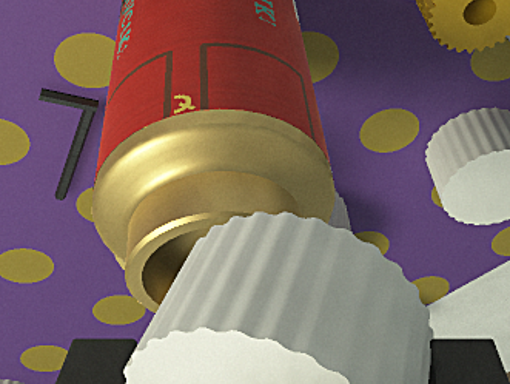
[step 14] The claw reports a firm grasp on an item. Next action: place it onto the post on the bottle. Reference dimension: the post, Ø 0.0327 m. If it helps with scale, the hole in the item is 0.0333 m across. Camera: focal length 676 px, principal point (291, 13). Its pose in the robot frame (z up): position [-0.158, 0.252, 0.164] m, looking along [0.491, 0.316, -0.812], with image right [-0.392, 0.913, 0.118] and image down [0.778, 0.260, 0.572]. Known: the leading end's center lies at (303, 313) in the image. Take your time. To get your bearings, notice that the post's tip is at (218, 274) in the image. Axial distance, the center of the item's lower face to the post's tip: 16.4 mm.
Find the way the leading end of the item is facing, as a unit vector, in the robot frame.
[-0.03, 0.42, -0.91]

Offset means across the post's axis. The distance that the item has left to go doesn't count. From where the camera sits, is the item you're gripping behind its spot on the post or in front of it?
In front

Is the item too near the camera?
Yes

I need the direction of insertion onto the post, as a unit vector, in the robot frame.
[0.00, 0.00, -1.00]

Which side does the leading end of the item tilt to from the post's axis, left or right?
Right

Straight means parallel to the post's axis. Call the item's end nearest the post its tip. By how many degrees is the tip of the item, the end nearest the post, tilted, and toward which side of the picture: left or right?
23° to the right

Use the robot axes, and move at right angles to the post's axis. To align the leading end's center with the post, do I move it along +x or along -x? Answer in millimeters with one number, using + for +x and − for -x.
16.6

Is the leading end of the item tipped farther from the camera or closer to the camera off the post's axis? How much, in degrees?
Farther, 10°

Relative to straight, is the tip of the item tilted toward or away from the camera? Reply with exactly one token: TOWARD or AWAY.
AWAY
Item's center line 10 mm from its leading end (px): (283, 372)
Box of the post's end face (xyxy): [128, 217, 306, 324]
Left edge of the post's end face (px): (129, 285)
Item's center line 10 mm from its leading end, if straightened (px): (313, 381)
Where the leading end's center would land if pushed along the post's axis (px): (290, 222)
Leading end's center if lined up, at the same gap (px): (221, 366)
